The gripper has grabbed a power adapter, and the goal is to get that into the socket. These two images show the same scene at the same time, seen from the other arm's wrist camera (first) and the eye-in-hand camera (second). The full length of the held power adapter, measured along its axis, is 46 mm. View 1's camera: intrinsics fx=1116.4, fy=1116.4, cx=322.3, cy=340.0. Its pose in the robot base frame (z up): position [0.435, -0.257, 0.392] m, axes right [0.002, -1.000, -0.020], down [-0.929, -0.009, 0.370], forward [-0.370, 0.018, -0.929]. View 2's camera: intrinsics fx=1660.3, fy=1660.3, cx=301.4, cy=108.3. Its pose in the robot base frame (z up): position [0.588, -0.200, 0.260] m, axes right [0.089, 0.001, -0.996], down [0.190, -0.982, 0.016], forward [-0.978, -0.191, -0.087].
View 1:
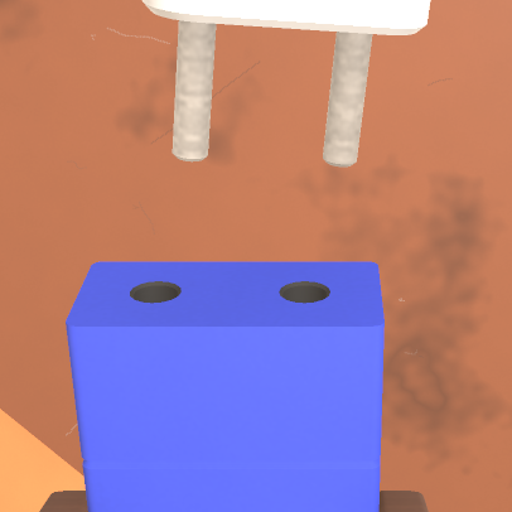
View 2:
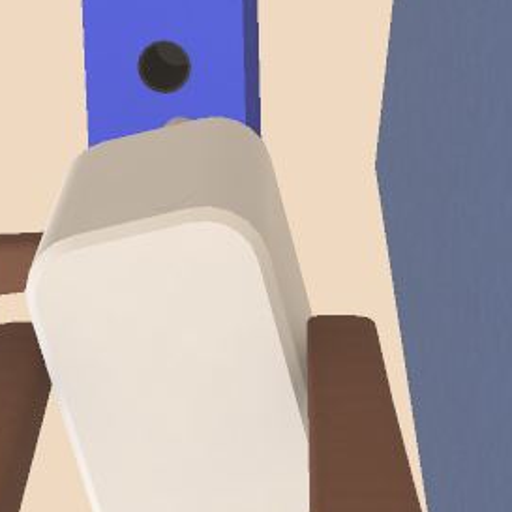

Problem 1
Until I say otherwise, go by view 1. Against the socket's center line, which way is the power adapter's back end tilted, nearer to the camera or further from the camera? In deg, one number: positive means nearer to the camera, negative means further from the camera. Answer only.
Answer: -0.8
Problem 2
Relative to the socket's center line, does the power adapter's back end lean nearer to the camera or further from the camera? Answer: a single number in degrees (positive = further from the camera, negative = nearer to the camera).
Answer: 0.8
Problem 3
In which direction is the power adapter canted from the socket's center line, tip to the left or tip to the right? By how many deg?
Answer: Left, 6.2°
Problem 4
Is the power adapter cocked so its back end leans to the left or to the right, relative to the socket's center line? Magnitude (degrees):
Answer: Right, 6.2°
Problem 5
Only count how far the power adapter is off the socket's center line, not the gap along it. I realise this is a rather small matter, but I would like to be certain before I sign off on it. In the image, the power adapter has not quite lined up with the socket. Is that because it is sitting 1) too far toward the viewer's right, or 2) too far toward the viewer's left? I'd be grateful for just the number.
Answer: 1
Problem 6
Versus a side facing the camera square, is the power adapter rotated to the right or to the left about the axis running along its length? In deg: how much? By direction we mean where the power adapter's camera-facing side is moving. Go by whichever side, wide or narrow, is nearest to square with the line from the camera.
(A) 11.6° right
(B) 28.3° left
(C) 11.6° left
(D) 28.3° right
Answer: A
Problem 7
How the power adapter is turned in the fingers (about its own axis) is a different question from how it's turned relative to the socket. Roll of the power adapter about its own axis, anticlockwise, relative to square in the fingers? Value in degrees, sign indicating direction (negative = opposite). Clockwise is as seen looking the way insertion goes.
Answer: 12.6
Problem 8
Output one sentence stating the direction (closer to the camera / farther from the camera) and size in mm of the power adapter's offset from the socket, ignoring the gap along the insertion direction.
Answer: The power adapter is 5.0 mm farther from the camera.
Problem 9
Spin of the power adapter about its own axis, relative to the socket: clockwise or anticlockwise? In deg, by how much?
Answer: Anticlockwise, 12.7°
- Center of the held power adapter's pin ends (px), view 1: (265, 160)
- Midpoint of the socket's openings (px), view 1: (230, 291)
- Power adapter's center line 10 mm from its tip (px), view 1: (272, 80)
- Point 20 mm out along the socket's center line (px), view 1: (223, 139)
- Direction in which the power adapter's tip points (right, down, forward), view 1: [-0.11, 0.89, 0.44]
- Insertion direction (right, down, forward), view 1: [0.00, 0.89, 0.46]
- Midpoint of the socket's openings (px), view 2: (167, 143)
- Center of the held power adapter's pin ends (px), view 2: (202, 211)
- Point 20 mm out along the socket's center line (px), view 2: (150, 180)
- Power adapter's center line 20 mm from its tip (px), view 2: (194, 279)
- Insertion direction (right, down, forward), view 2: [0.01, -0.19, 0.98]
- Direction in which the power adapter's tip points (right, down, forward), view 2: [-0.01, -0.29, 0.96]
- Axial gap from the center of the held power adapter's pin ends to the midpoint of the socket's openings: 0.0157 m
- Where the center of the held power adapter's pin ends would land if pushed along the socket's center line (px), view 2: (211, 179)
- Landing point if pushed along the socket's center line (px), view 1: (268, 274)
